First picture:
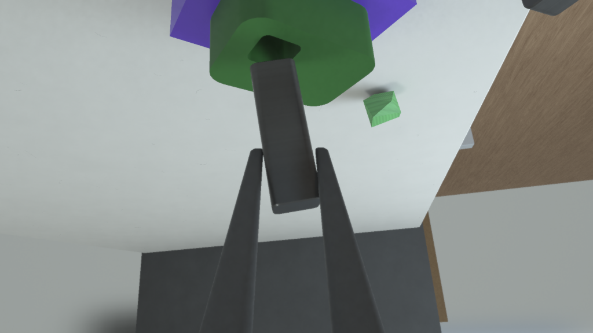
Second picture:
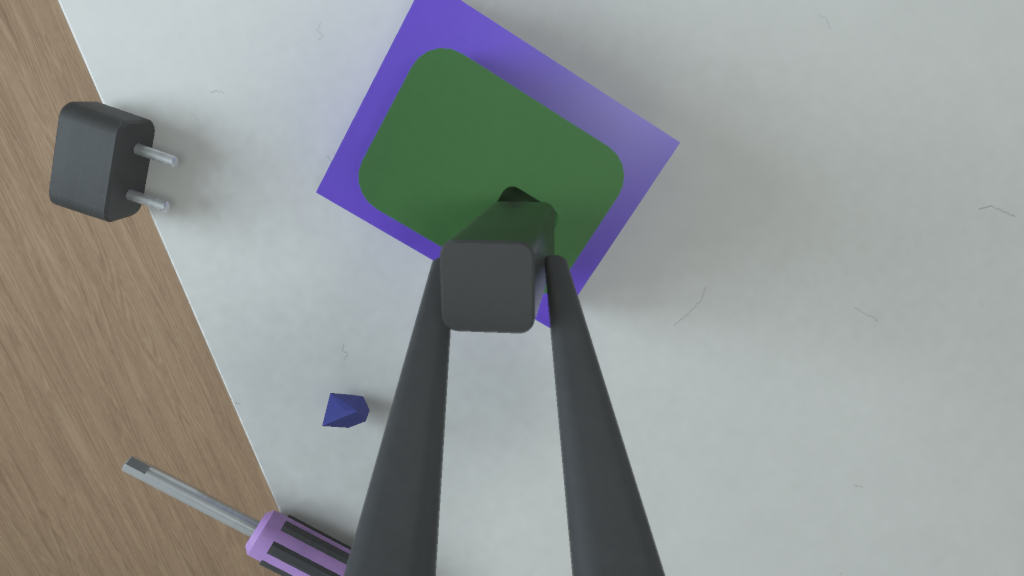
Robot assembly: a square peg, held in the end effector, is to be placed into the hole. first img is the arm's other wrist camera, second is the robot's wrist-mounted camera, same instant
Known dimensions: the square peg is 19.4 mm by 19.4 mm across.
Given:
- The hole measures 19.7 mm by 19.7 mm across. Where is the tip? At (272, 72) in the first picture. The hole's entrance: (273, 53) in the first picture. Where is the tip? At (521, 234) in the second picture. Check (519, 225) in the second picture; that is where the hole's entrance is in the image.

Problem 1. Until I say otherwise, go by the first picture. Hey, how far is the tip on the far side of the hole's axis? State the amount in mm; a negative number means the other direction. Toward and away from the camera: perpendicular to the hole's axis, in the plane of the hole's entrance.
0
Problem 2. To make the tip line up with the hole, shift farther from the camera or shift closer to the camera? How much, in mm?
0 mm
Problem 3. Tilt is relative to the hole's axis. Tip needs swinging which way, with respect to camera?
Away from the camera.
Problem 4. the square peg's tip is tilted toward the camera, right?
yes
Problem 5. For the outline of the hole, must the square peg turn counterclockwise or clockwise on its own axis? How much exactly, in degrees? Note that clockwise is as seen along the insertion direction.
32° clockwise
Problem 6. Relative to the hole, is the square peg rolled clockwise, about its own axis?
No
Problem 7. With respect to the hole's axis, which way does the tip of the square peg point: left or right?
Left
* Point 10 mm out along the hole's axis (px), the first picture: (274, 71)
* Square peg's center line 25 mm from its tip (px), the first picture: (282, 123)
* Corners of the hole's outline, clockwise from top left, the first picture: (264, 33), (304, 47), (281, 69), (244, 58)
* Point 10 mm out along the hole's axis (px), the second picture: (519, 232)
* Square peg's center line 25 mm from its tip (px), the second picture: (510, 251)
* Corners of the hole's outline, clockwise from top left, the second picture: (508, 182), (563, 215), (529, 267), (476, 236)
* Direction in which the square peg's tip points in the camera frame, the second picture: [0.13, -0.26, 0.96]
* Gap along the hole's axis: 10 mm
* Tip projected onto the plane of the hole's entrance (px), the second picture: (522, 227)
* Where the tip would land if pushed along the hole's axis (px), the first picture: (272, 52)
